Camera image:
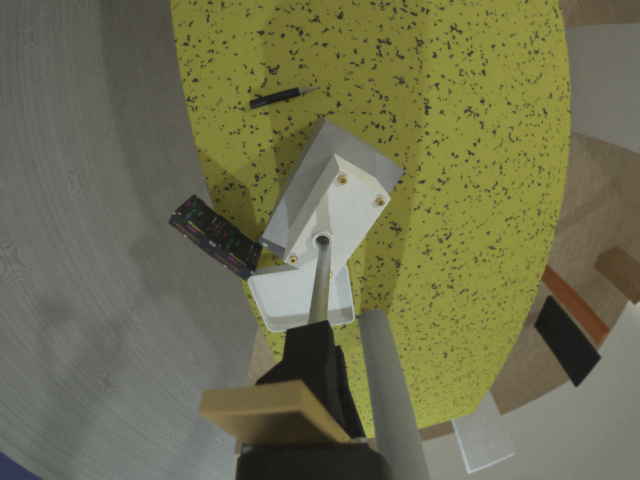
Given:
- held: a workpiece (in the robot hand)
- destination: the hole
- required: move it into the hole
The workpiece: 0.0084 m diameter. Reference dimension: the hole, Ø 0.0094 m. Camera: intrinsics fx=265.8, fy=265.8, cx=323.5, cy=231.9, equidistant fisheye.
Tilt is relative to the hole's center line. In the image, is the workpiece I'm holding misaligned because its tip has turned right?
Yes

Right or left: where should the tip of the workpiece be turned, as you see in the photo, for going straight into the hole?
left

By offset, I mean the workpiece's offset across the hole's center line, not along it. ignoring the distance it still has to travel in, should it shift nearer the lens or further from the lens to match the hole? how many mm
nearer the lens, 5.4 mm

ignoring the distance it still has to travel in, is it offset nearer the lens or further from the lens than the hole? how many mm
further from the lens, 5.4 mm

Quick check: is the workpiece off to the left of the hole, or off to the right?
It's off to the right.

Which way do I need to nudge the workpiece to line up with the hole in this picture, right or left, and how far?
Left, 1.7 mm

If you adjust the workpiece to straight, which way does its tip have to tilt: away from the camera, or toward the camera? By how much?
Toward the camera, 3 degrees

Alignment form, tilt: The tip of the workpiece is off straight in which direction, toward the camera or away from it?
The tip is off straight by 3° away from the camera.

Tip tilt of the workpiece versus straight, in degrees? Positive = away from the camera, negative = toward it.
+3°
